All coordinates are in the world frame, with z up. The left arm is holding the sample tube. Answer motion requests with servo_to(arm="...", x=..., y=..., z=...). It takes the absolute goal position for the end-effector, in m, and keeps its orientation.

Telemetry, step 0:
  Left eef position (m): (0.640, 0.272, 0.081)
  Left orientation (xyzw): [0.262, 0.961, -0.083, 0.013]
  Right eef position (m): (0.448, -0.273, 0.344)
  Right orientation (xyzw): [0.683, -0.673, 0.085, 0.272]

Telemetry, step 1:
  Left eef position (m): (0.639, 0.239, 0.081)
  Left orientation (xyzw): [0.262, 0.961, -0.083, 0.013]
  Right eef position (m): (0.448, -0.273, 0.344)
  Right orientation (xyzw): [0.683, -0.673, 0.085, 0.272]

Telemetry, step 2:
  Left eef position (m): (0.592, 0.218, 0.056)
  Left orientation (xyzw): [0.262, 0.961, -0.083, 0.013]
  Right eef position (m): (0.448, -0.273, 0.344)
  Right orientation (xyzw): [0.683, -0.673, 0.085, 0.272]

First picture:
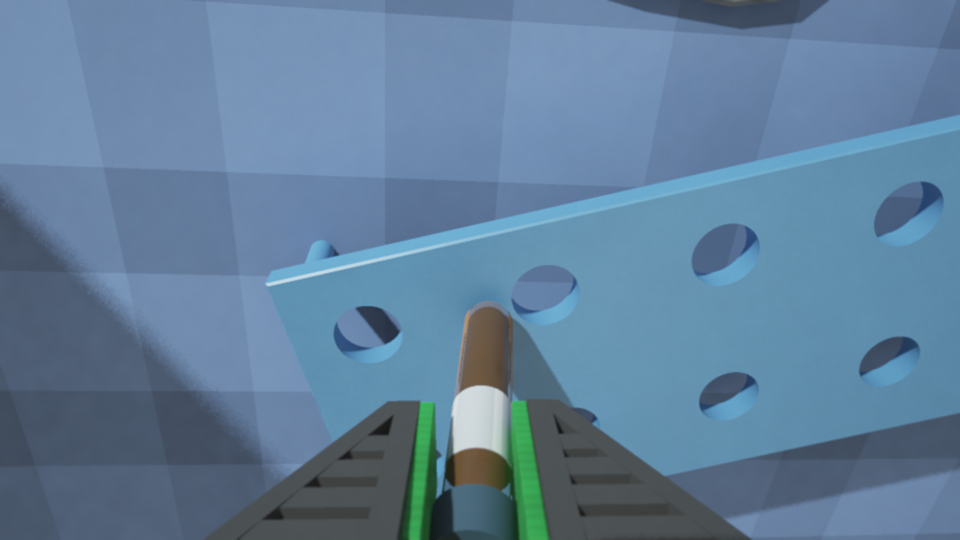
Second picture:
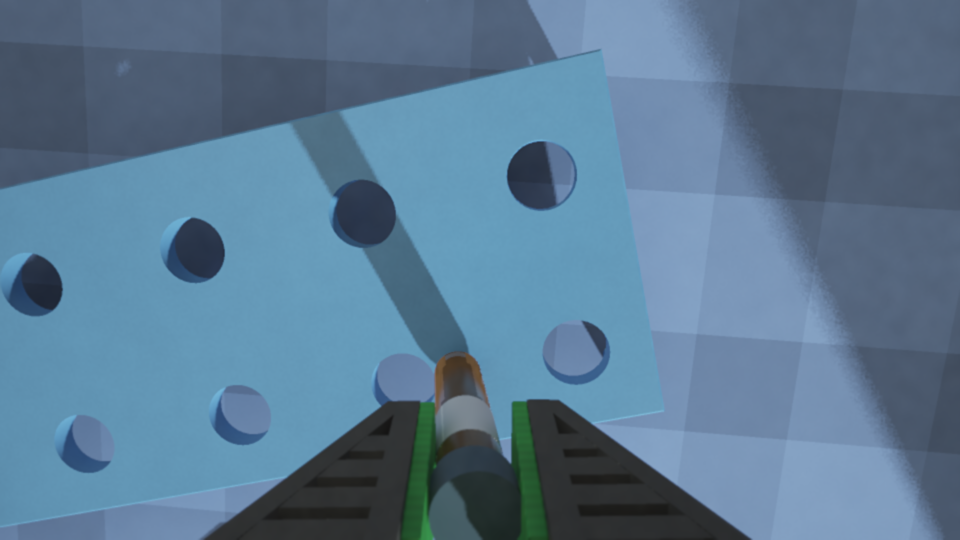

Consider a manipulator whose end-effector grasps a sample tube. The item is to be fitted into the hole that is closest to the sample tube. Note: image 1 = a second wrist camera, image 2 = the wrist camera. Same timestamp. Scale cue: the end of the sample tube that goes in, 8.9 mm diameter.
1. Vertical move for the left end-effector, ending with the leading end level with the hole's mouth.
servo_to(arm="left", x=0.592, y=0.218, z=0.054)

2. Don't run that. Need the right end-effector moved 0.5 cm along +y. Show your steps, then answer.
Now at (0.448, -0.273, 0.344)
Move by (0.000, 0.005, 0.000)
x: 0.448 + 0.000 = 0.448
y: -0.273 + 0.005 = -0.268
z: 0.344 + 0.000 = 0.344
Answer: servo_to(arm="right", x=0.448, y=-0.268, z=0.344)

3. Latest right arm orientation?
[0.683, -0.673, 0.085, 0.272]
